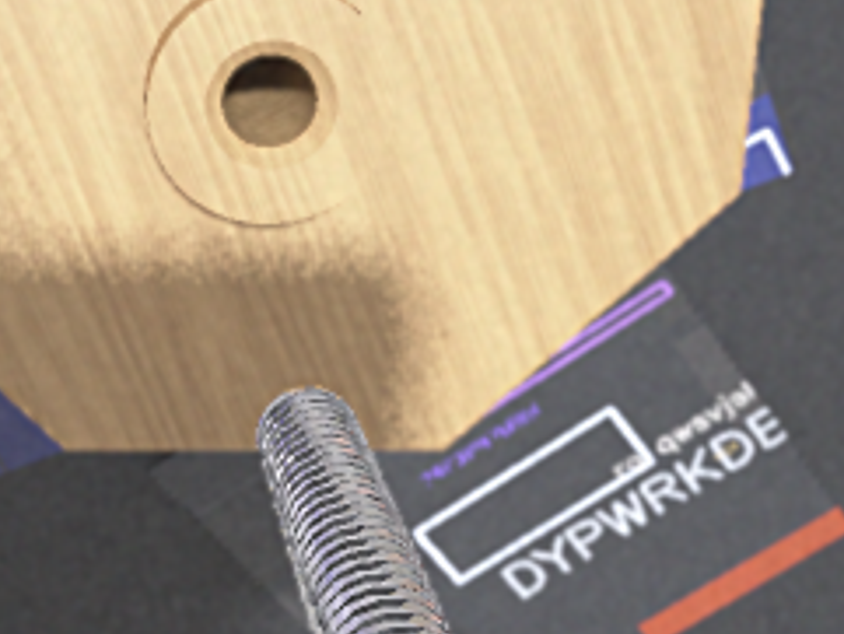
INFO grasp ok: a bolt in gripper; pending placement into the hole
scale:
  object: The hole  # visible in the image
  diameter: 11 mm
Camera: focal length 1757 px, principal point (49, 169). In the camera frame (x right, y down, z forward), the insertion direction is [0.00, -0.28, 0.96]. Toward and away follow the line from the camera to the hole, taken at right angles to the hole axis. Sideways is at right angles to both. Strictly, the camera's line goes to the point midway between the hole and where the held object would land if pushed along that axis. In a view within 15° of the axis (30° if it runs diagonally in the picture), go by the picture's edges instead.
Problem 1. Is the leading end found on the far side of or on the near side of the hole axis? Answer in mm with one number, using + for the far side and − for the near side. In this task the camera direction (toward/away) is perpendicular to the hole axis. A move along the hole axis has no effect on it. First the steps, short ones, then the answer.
Leading end at (306, 431), hole at (271, 105)
Gap along the axis ≈ 36.0 mm
Pushed straight in, it lands at (263, 301)
Its miss has a component of 179.3 px to the far side
Scale that way ≈ 8.34 px/mm
Offset = 179.3 / 8.34 = 21.5 mm
Answer: 21.5

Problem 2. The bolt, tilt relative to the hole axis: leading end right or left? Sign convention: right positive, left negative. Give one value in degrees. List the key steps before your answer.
Leading end at (306, 431)
30 mm back along its center line: (364, 589)
If it were straight, that would be at (358, 589)
The difference has a component of 5.8 px right
At about 12.59 px/mm, that's 5.8 / 12.59 = 0.5 mm
Its rear end leans asin(0.5 / 30) = 1° that way, so its leading end points left
Answer: -1
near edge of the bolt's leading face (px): (288, 388)
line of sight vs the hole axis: 16°
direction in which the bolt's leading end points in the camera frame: [-0.01, -0.28, 0.96]
